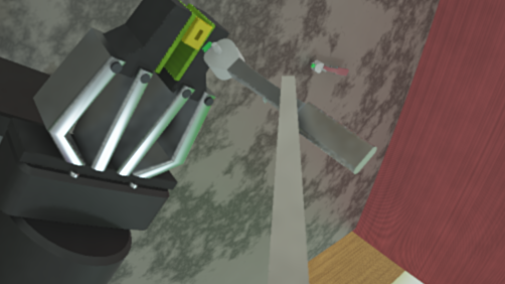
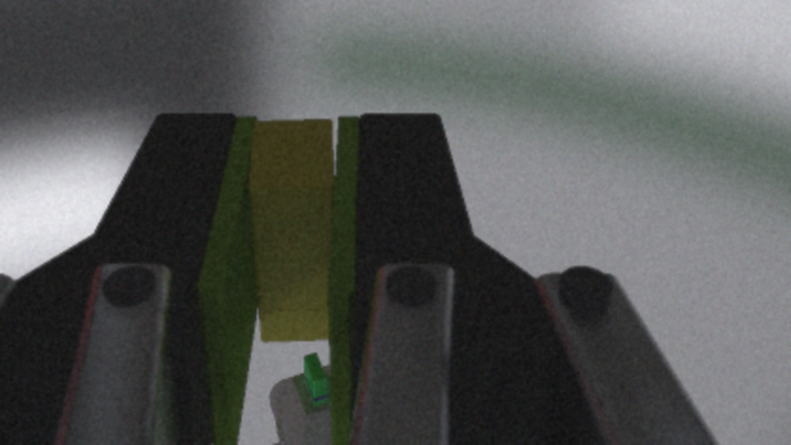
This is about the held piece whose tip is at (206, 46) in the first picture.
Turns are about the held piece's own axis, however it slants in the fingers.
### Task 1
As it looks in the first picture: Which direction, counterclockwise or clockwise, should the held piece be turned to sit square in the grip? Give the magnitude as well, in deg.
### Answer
25° clockwise
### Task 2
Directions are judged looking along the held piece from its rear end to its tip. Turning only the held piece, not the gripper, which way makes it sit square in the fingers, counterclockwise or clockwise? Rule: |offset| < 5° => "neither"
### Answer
clockwise
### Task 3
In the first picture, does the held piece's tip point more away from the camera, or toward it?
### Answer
away
